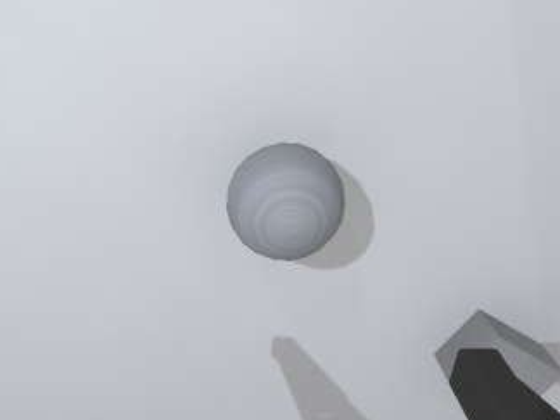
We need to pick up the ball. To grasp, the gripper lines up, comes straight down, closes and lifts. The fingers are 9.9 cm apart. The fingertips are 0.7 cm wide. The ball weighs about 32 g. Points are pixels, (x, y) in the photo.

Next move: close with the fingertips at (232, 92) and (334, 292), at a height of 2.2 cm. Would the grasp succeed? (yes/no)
yes
